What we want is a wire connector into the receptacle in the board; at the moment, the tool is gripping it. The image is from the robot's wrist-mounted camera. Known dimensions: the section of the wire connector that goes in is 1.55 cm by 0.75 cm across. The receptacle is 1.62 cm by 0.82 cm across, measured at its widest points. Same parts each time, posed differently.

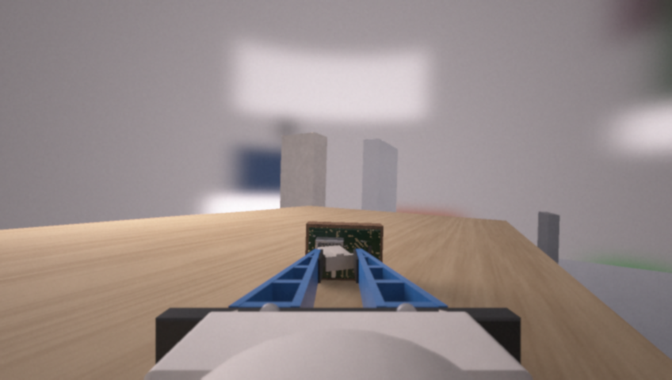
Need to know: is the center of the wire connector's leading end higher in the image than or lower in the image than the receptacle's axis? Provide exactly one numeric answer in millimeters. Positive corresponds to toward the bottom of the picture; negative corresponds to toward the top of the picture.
0
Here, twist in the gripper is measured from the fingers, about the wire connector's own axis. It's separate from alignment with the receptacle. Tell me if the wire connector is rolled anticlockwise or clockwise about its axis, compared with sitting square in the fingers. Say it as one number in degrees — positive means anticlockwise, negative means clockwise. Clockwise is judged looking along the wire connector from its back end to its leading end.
-0.2
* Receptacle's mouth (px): (329, 248)
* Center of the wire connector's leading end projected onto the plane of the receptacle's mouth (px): (329, 248)

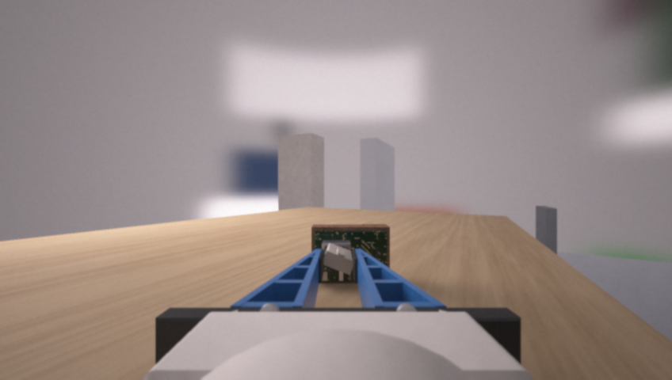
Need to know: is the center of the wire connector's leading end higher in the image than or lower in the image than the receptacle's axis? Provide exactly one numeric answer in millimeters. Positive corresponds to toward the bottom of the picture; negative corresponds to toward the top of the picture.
-1
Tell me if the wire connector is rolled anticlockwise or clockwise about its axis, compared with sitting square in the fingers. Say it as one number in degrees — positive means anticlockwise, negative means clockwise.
-21.2
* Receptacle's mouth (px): (336, 251)
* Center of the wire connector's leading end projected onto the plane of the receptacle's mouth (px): (338, 249)

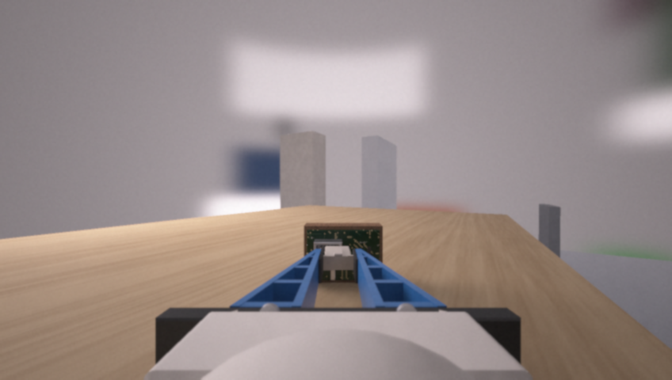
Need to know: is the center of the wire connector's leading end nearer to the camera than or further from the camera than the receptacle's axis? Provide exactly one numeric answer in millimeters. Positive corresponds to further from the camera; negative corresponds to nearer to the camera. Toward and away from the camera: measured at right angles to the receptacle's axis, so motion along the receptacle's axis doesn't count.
-1
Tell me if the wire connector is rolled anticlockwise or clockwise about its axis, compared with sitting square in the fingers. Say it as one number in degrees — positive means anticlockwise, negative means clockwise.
0.0
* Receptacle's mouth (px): (327, 250)
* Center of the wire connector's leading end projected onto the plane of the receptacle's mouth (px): (337, 249)

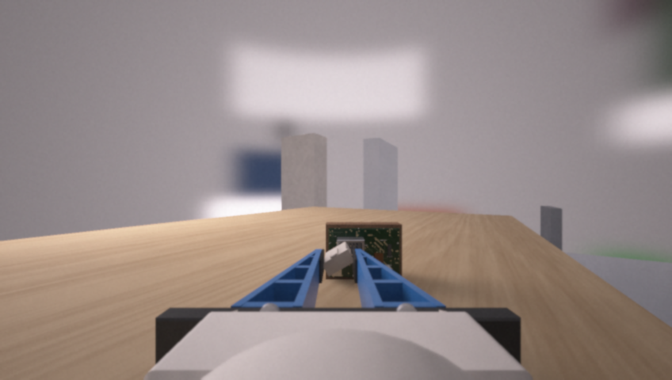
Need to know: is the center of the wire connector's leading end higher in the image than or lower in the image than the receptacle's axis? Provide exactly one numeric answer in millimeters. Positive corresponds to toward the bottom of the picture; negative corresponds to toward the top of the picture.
0
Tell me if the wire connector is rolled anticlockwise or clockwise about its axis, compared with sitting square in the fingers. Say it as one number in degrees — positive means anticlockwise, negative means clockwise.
30.4
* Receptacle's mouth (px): (350, 248)
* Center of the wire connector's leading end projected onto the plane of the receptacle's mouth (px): (338, 248)

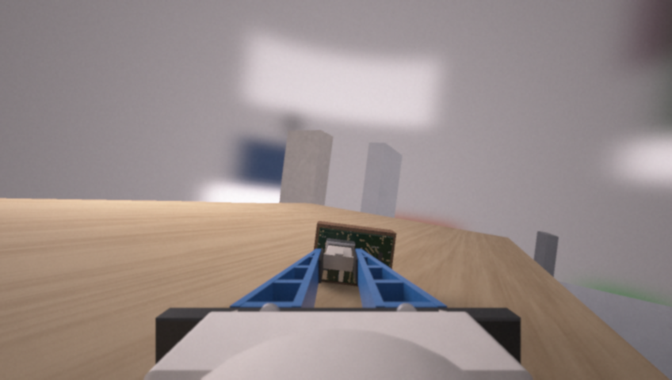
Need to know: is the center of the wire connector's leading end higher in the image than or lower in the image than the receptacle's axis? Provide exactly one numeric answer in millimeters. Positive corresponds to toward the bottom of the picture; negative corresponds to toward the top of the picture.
0
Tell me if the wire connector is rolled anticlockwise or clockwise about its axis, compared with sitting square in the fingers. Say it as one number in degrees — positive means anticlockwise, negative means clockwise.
-6.2
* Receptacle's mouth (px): (339, 251)
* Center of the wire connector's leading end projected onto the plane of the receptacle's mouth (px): (339, 251)

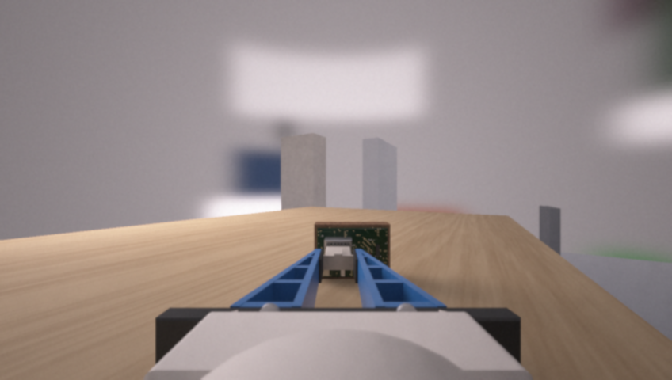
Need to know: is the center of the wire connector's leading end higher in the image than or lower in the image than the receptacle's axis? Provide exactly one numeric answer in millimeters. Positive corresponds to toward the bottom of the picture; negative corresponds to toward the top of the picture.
0
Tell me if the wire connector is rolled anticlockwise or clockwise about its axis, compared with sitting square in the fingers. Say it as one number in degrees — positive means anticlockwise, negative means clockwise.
0.0
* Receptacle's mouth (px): (338, 248)
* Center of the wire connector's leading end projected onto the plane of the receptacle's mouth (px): (338, 248)

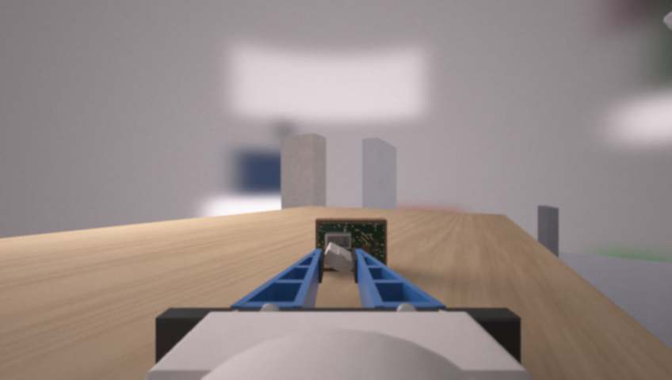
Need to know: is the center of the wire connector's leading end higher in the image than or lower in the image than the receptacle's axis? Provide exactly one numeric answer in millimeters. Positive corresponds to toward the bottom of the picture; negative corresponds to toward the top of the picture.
2
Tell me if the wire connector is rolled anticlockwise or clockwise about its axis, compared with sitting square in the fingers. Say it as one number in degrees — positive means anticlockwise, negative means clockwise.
-27.4
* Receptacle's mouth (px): (338, 241)
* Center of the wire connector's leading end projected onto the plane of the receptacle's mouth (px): (338, 244)

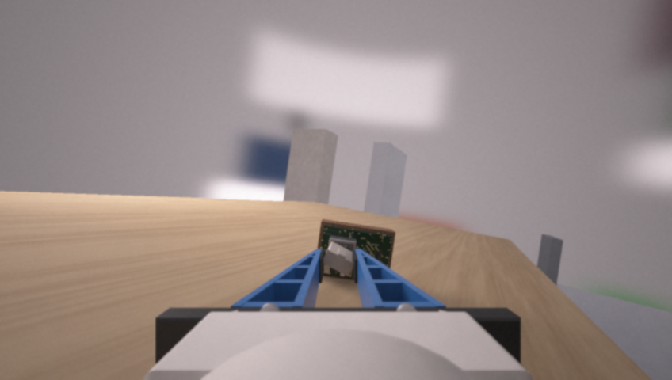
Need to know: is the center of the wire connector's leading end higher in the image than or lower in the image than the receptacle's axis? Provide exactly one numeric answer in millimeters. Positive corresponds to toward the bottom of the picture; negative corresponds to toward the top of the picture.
-1
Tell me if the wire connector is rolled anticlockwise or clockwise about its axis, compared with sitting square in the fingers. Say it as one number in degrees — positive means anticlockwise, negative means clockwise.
-27.0
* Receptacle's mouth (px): (341, 247)
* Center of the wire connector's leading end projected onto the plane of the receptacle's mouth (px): (339, 246)
